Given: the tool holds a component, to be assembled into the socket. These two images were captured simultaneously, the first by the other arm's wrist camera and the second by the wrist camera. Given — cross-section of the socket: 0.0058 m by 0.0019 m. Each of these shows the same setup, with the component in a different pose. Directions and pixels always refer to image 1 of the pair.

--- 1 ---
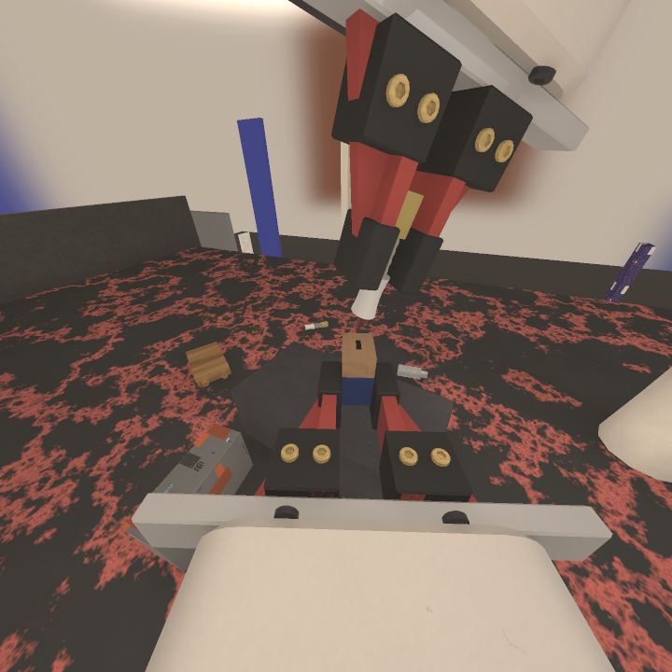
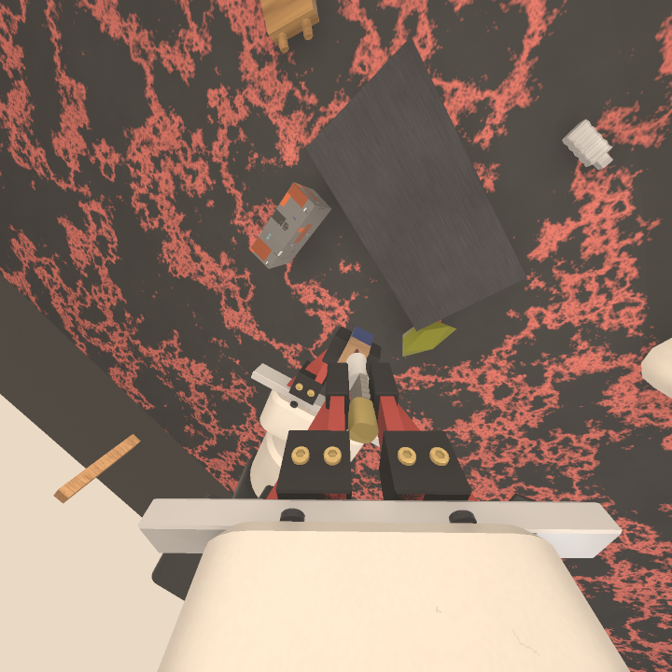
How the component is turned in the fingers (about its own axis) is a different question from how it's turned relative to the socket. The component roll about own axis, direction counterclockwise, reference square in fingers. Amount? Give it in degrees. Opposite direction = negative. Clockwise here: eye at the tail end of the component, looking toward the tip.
-22
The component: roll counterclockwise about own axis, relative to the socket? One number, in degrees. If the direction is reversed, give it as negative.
2
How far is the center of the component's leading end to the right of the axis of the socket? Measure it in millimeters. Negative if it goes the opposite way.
-1
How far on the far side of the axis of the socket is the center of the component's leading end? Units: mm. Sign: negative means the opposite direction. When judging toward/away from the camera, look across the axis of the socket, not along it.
6
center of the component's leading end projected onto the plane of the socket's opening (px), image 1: [356, 335]

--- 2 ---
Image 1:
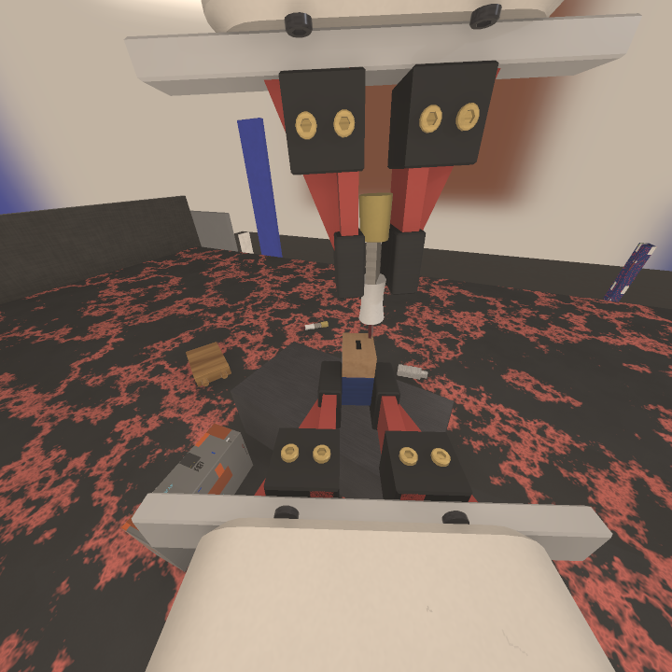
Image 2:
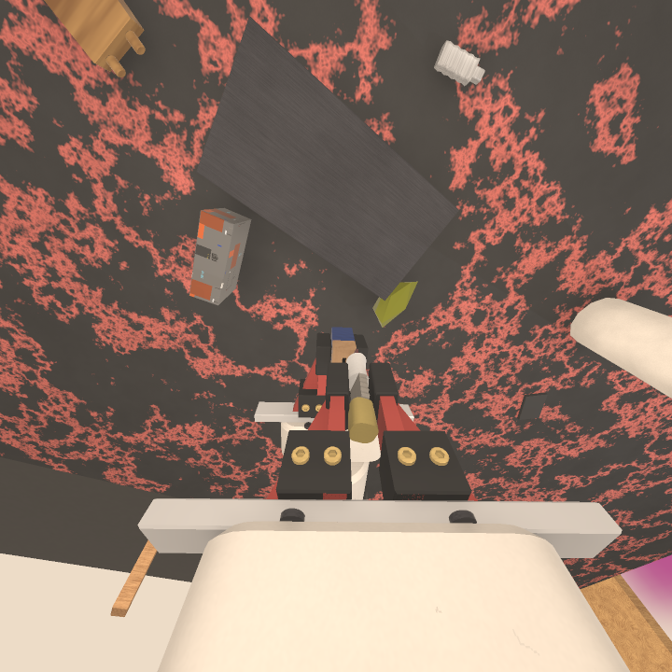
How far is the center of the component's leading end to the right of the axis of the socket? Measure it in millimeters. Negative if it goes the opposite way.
4
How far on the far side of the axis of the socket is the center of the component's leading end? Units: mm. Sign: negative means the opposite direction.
7
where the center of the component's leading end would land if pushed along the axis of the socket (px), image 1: [370, 335]

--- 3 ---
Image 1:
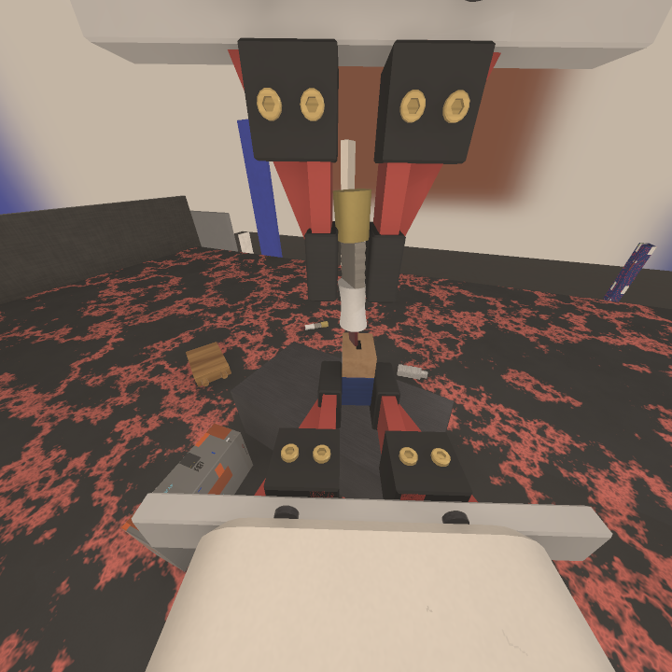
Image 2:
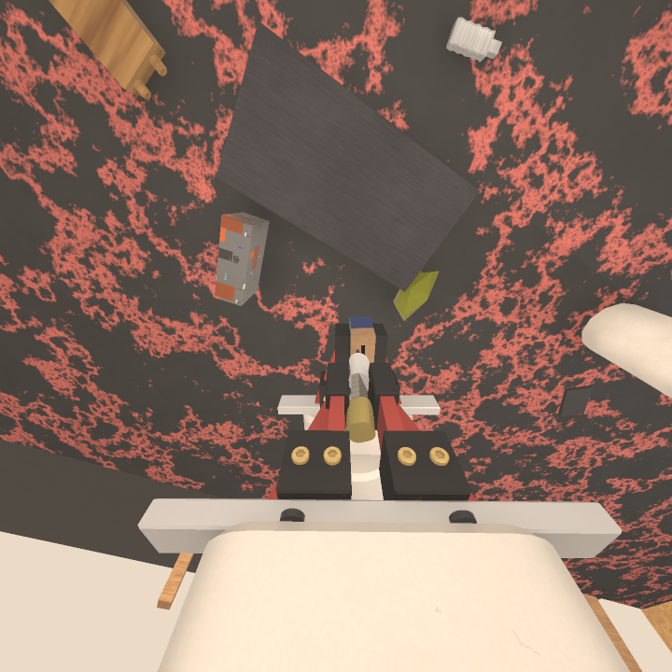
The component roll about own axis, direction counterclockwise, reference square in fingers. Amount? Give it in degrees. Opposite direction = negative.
23
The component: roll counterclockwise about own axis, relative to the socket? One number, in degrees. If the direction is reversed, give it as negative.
23
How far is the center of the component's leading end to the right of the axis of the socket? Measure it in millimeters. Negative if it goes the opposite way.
-2
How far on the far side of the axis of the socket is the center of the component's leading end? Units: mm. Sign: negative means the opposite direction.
-1
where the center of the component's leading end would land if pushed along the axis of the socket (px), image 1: [353, 345]

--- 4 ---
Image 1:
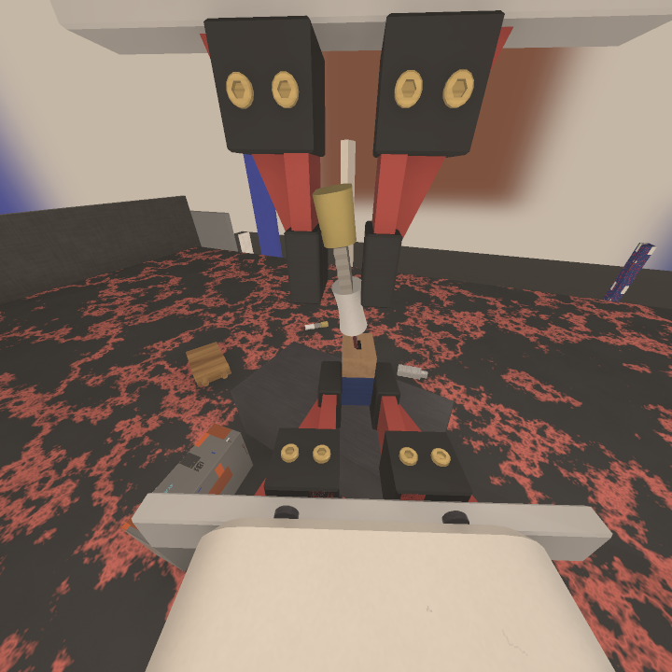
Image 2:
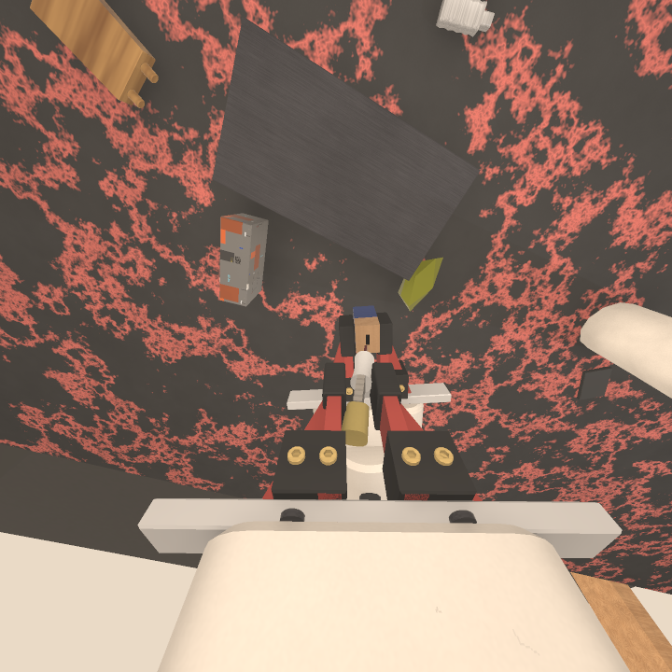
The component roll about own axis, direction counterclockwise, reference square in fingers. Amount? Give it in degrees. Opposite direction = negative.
3
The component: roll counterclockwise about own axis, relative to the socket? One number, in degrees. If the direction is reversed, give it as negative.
-1
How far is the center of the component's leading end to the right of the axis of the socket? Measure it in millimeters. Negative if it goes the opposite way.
-1
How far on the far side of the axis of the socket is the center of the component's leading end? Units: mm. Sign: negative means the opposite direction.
-3
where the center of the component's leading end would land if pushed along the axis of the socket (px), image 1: [355, 350]
